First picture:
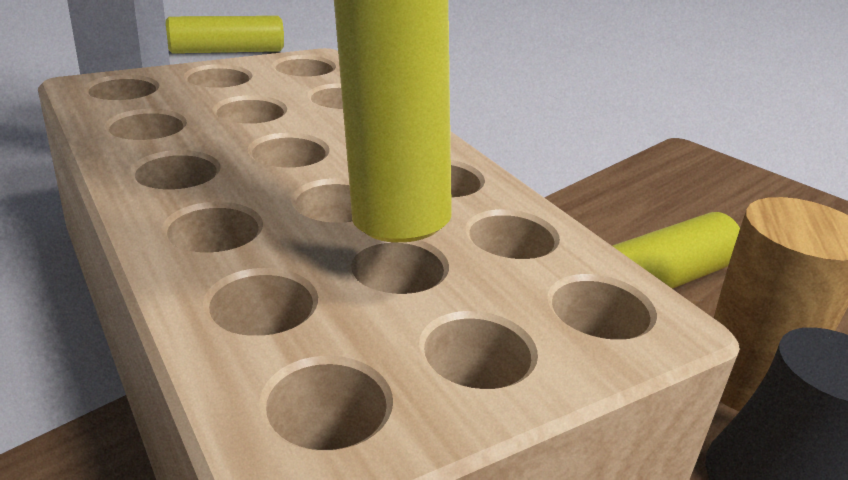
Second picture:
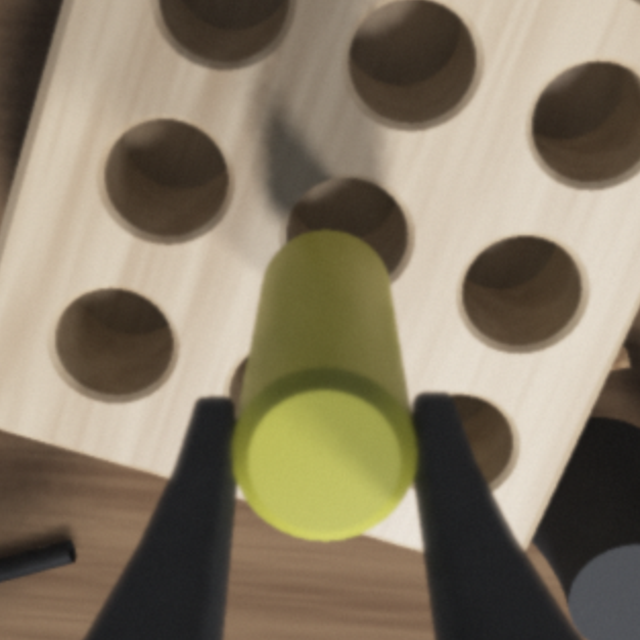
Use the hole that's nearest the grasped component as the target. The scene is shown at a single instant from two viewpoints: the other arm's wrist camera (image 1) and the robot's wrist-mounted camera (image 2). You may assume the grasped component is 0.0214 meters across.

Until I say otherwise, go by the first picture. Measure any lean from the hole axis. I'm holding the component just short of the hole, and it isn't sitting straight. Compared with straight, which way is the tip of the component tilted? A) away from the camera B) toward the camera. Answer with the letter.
B
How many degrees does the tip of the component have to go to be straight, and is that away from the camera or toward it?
4°, away from the camera
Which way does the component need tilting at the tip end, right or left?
Left
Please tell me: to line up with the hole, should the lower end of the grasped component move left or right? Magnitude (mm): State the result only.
Left, 0.4 mm
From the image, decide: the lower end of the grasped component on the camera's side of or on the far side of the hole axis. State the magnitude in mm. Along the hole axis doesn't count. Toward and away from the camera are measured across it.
Camera's side, 5.4 mm
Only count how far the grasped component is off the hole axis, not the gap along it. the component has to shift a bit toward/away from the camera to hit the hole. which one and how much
away, 5.4 mm
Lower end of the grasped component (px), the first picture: (402, 223)
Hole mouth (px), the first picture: (397, 263)
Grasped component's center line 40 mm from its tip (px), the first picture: (393, 36)
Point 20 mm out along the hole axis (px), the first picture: (403, 187)
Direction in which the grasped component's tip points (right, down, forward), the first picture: [0.03, 0.88, 0.47]
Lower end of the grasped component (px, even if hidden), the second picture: (326, 289)
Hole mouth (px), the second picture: (347, 238)
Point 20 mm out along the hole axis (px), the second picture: (350, 283)
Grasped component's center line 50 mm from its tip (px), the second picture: (324, 402)
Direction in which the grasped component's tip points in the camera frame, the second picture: [0.01, -0.22, 0.98]
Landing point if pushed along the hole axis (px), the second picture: (325, 257)
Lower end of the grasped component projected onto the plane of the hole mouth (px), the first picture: (398, 276)
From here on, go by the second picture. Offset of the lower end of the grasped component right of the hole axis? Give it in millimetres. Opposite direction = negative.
-4.1
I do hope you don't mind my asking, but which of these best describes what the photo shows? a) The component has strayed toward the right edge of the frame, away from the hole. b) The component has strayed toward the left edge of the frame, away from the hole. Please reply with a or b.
b
